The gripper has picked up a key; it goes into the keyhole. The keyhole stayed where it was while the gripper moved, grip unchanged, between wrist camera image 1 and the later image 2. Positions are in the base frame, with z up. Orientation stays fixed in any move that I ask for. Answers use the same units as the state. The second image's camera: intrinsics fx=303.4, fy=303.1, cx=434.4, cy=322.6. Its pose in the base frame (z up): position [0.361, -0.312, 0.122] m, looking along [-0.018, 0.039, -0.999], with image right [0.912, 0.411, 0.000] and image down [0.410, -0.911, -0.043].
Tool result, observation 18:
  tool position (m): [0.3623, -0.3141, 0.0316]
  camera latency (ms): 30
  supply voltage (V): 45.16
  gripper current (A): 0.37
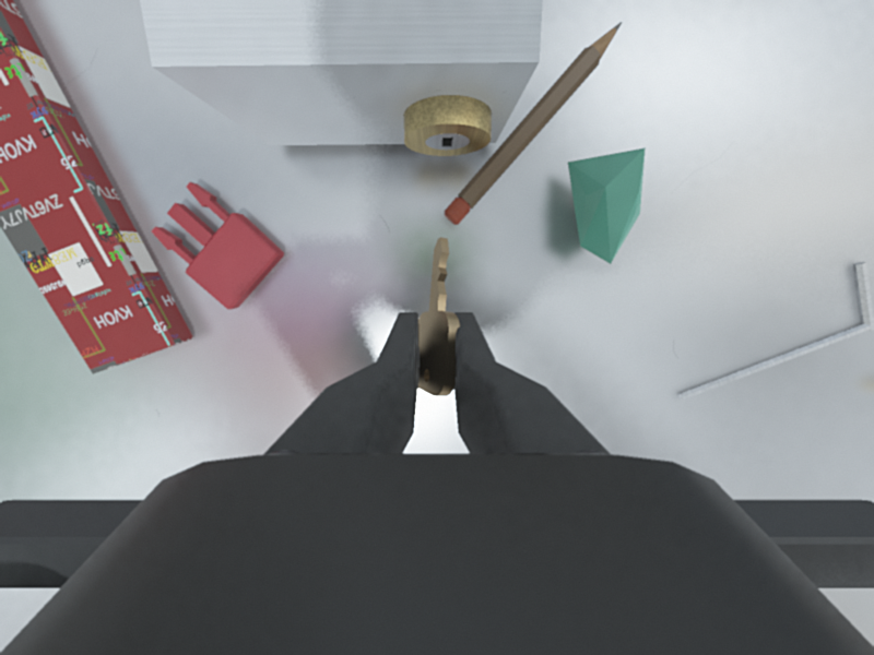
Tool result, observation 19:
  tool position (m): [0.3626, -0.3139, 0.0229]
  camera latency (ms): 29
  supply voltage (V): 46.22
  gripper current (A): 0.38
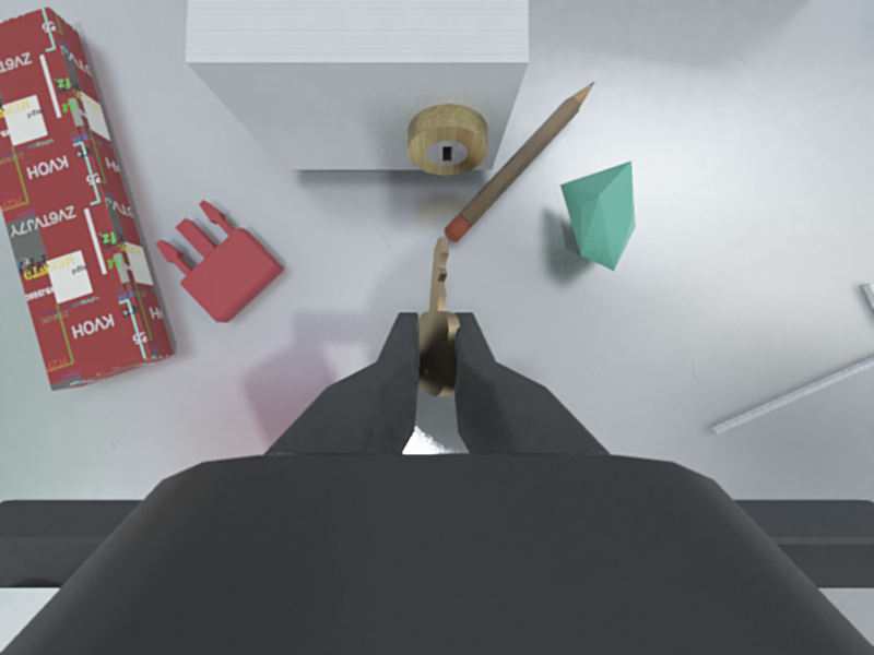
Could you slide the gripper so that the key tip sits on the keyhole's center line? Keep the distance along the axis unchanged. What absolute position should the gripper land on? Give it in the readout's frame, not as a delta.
[0.3640, -0.3133, 0.0224]
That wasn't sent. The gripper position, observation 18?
[0.3623, -0.3141, 0.0316]
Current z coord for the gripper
0.0229 m
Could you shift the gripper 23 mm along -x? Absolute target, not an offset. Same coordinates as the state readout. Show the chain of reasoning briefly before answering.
Now at [0.3626, -0.3139, 0.0229]
Move by [-0.0230, 0.0000, 0.0000]
x: 0.3626 - 0.0230 = 0.3396
y: -0.3139 + 0.0000 = -0.3139
z: 0.0229 + 0.0000 = 0.0229
=> [0.3396, -0.3139, 0.0229]
